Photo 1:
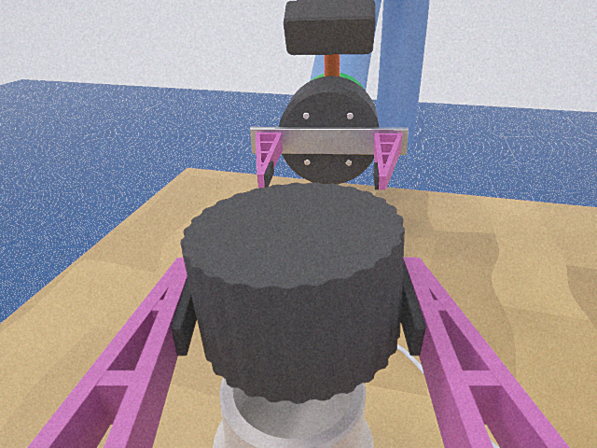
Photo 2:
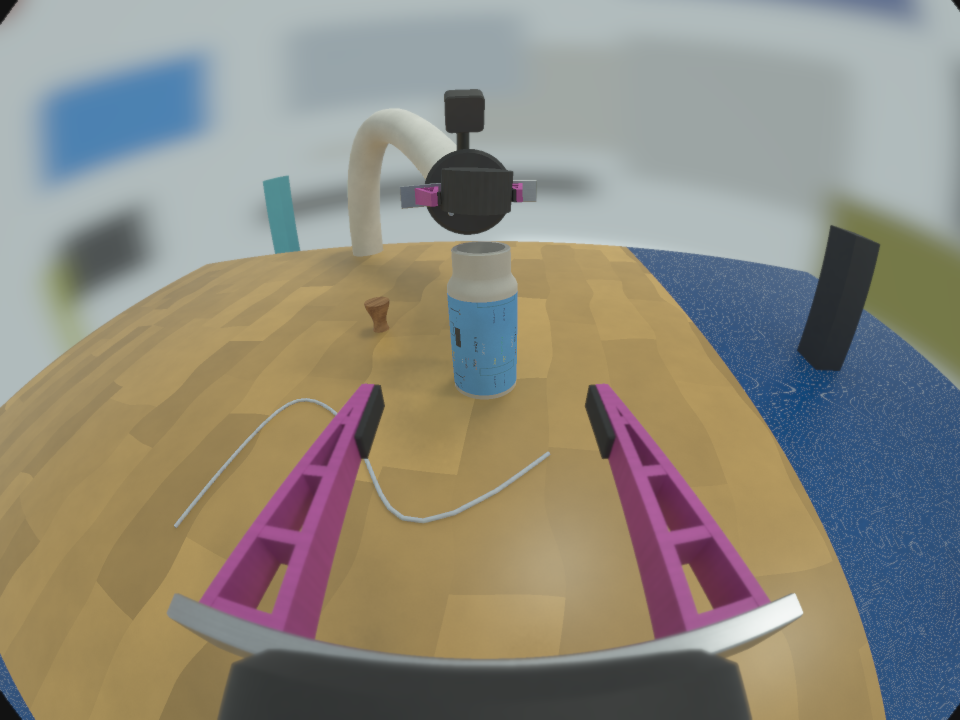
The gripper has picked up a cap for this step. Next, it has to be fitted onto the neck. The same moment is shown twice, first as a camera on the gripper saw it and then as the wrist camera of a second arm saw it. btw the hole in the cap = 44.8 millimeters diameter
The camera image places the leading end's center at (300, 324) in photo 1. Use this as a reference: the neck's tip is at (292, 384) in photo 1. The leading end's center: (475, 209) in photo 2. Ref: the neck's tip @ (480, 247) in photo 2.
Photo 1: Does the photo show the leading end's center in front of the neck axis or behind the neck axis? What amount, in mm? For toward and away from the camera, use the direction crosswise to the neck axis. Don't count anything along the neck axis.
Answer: 5 mm in front
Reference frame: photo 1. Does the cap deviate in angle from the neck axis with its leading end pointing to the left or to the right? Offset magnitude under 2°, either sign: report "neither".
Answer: Right
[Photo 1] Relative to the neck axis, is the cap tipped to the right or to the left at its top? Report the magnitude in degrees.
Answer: 4° left
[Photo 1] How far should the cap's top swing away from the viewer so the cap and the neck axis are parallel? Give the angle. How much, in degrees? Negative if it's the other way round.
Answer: -2
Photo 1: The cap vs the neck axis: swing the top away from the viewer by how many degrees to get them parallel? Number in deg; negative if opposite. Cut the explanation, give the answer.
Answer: -2
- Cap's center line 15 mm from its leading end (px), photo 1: (296, 275)
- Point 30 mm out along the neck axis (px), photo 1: (292, 305)
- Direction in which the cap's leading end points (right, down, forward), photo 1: [0.07, 0.89, 0.46]
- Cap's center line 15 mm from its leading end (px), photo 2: (476, 188)
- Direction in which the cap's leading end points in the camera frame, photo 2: [-0.05, 0.84, 0.54]
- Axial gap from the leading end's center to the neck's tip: 28 mm
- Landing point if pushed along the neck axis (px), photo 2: (477, 245)
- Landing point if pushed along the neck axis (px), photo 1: (300, 397)
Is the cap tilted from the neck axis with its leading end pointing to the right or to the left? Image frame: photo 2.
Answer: Left
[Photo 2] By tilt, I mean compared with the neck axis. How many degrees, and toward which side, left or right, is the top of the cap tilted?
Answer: 4 degrees, right
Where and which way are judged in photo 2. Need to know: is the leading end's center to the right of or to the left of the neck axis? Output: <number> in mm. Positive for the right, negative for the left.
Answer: -3
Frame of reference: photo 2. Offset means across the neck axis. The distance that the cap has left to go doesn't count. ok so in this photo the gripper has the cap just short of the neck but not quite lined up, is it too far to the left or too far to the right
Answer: too far to the left
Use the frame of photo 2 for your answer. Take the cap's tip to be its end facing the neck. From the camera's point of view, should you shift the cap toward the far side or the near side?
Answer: The near side
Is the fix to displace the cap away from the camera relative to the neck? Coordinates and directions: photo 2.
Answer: No
